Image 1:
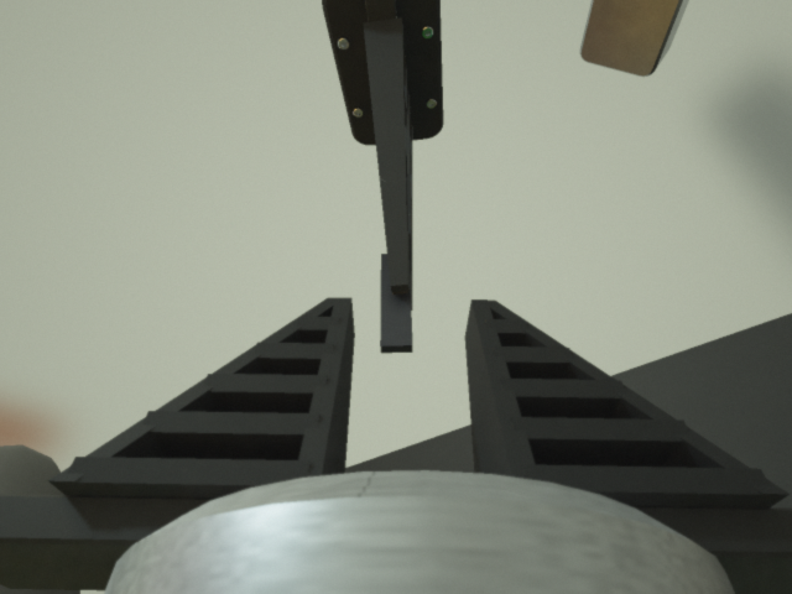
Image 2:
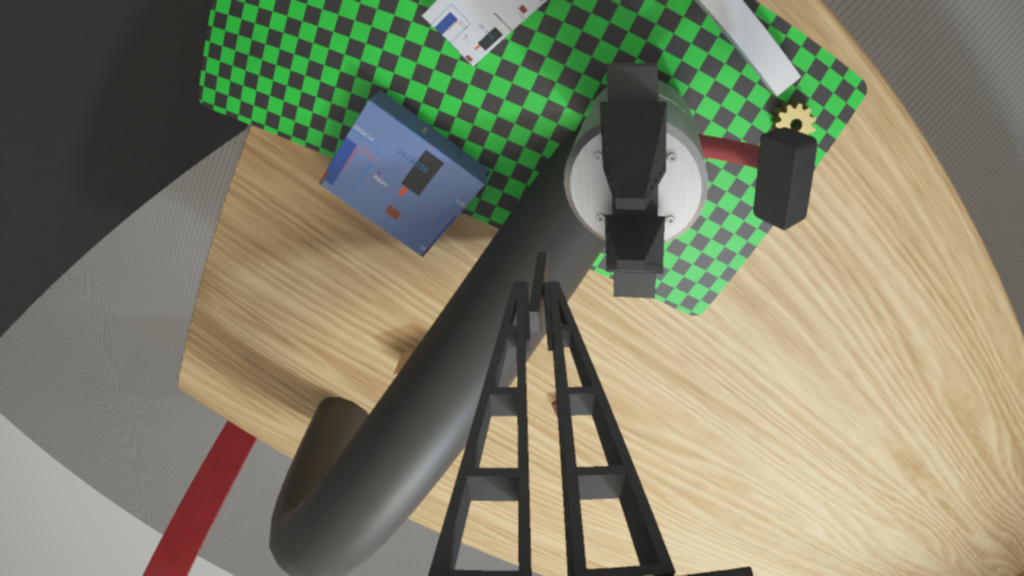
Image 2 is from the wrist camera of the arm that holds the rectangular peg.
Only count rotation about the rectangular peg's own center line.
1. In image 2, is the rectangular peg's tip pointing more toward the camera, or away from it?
away

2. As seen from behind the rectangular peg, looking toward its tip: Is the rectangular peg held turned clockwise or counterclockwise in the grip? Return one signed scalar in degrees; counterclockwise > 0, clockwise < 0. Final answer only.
5
